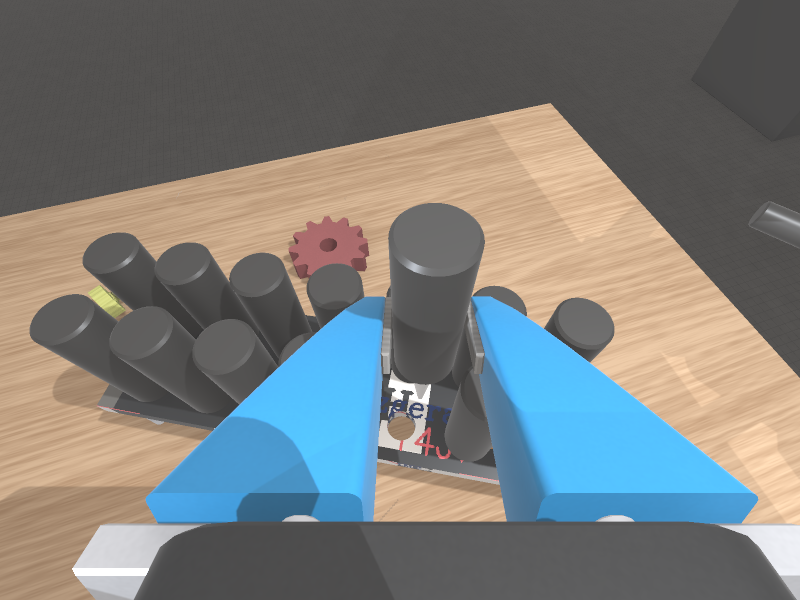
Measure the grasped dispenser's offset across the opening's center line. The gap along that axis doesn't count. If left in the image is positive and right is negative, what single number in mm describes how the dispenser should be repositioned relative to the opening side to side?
+7.1 mm
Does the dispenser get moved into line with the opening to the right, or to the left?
left
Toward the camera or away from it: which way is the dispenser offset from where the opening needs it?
Away
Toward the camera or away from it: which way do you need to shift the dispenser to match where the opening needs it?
Toward
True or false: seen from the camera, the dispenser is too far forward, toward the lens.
False
